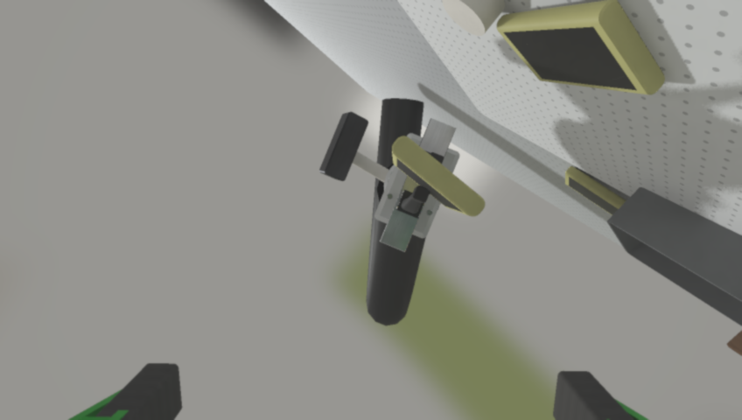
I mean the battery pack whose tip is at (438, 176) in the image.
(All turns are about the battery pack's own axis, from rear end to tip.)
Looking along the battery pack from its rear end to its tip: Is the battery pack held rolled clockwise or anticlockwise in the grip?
Anticlockwise
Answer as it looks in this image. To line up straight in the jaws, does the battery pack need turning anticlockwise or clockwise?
Anticlockwise
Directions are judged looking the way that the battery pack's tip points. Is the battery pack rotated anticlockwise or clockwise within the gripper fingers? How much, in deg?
Anticlockwise, 17 degrees
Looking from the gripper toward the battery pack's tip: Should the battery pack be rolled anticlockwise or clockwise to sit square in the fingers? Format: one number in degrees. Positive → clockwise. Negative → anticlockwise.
17
